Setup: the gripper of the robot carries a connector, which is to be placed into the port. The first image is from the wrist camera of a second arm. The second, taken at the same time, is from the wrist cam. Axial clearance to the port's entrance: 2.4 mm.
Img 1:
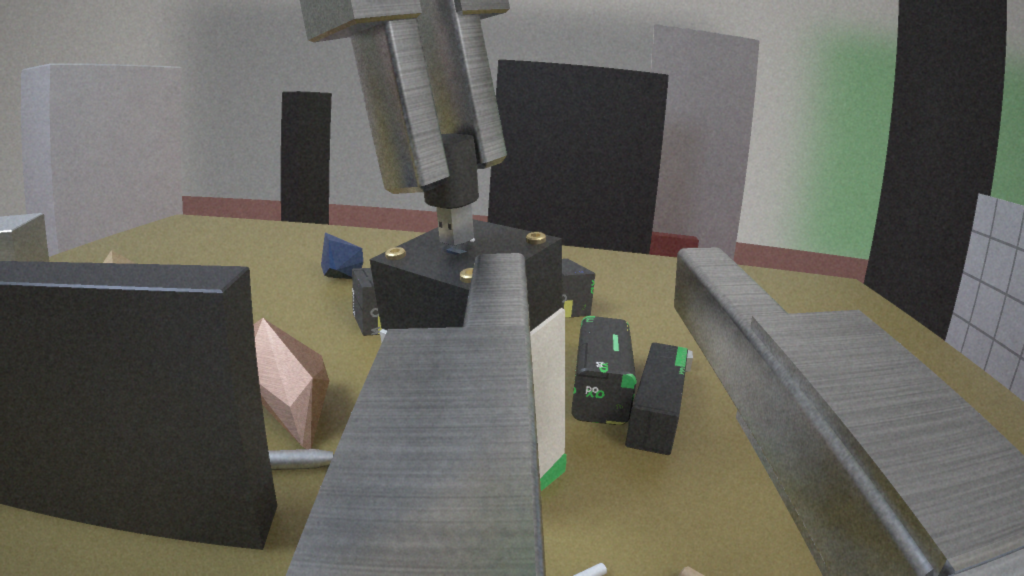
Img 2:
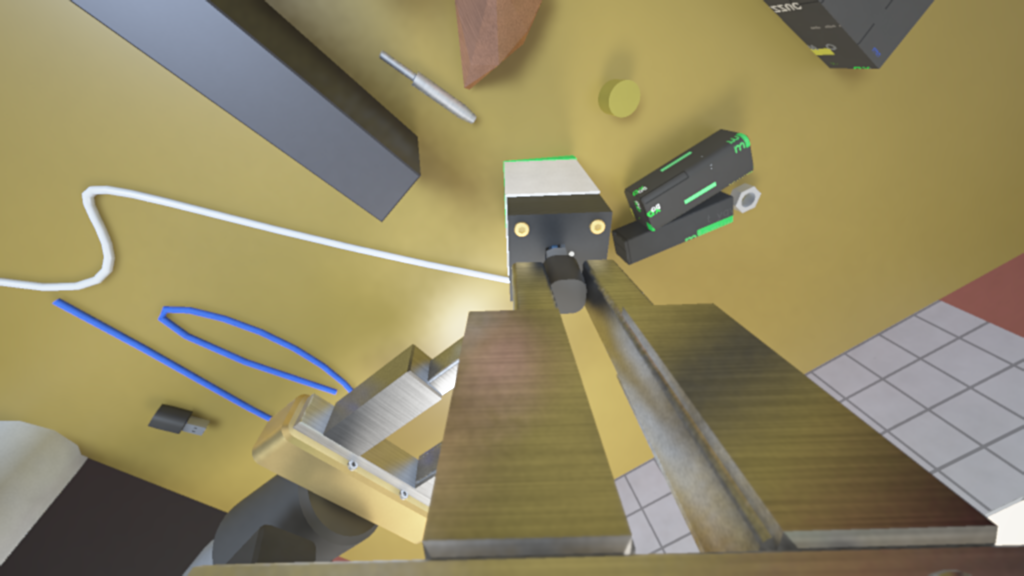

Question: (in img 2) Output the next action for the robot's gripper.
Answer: It's lined up and straight, so slide it straight in.
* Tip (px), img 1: [455, 240]
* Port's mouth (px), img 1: [456, 248]
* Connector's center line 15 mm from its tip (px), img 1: [450, 190]
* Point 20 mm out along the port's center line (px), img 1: [450, 182]
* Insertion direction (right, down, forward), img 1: [0.05, 0.89, 0.45]
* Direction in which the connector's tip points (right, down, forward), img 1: [0.05, 0.89, 0.45]
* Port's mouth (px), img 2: [554, 254]
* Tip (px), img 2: [555, 256]
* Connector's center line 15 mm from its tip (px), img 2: [560, 275]
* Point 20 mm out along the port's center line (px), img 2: [561, 279]
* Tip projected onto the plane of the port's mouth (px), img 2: [554, 254]
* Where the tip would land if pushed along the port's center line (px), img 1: [456, 248]
